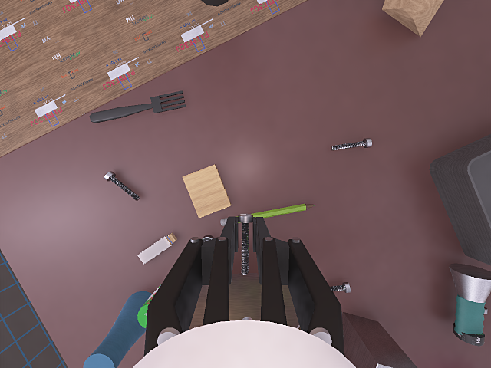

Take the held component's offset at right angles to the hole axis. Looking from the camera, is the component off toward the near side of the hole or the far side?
Far side
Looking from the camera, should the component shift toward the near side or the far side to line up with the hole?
Near side
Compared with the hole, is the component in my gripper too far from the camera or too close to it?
It's too far from the camera.
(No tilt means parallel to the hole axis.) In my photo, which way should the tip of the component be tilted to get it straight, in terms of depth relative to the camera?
Away from the camera
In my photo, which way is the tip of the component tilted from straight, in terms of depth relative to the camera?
Toward the camera
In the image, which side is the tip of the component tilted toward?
Left
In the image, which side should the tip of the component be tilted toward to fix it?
Right
